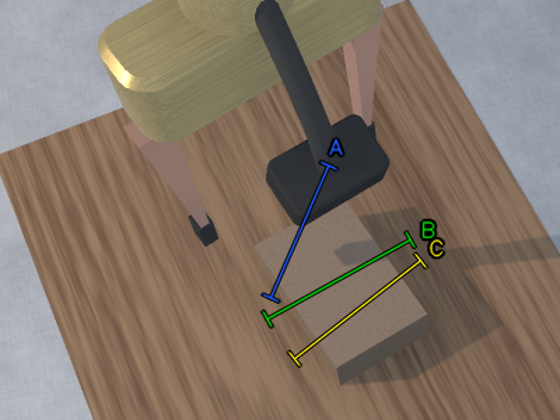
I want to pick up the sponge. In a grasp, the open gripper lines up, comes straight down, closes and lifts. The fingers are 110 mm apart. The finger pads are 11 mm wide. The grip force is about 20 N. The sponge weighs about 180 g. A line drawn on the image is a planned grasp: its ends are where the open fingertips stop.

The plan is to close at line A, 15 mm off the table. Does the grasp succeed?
No.
